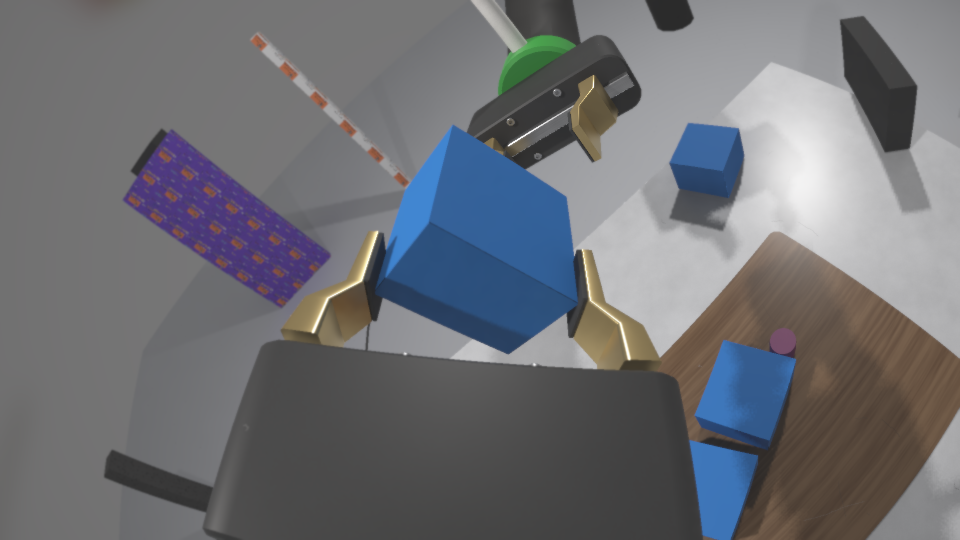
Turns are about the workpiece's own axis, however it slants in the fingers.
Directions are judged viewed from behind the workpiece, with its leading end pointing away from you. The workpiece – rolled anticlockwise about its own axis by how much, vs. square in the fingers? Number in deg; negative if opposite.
-30.6

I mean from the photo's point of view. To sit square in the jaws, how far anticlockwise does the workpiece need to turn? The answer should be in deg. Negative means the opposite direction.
30.6
